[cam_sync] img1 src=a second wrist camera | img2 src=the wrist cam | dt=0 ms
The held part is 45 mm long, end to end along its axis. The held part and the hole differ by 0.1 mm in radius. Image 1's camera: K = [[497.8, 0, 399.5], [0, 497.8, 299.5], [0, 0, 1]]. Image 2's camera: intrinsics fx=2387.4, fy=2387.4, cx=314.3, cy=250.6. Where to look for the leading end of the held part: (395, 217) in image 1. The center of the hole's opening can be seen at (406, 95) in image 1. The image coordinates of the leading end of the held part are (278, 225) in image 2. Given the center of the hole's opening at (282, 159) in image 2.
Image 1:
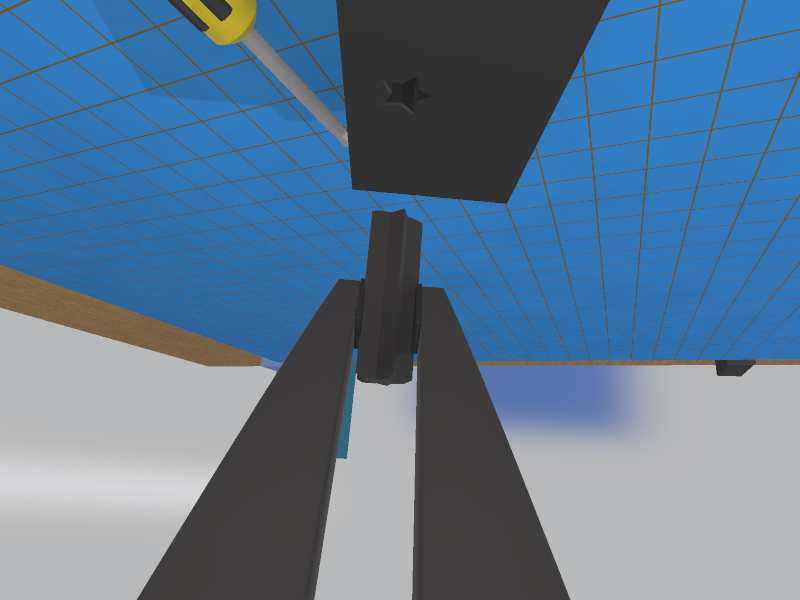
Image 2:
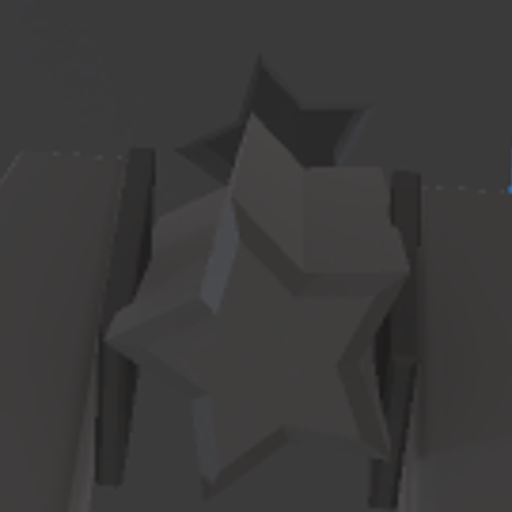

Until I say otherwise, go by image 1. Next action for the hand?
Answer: It's lined up and straight, so push it straight in.

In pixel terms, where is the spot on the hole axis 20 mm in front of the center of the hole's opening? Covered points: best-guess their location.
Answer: (400, 151)

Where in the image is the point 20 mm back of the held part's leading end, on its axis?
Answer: (389, 285)

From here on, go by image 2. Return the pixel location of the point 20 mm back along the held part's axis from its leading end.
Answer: (274, 273)

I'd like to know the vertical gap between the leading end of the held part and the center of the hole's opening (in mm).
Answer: 41

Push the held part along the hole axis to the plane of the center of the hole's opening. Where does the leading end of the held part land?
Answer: (282, 160)

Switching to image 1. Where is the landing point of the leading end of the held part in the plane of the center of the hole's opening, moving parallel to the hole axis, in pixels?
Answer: (406, 95)
